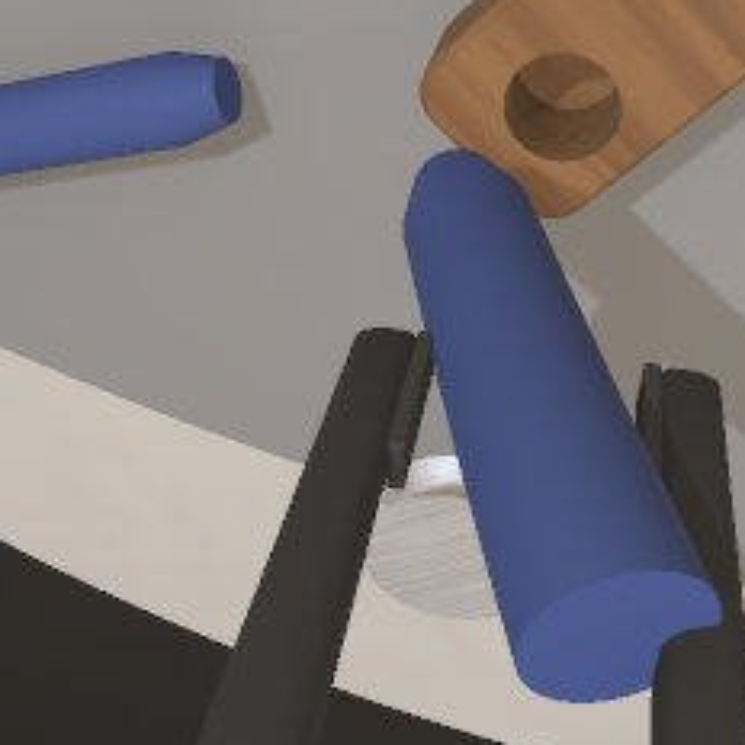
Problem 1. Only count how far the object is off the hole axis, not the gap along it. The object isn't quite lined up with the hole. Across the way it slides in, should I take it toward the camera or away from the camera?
toward

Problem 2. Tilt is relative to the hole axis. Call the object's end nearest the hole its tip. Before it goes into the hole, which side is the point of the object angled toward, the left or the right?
It's angled toward the left.

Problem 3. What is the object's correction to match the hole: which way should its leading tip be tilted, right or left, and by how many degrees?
Right, 17 degrees

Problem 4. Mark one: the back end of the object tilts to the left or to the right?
right

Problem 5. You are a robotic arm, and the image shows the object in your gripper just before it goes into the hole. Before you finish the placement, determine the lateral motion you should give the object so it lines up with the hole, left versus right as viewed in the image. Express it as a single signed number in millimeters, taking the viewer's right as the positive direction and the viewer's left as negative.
+12.3 mm

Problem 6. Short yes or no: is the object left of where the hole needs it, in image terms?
Yes

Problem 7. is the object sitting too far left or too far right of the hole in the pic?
too far left
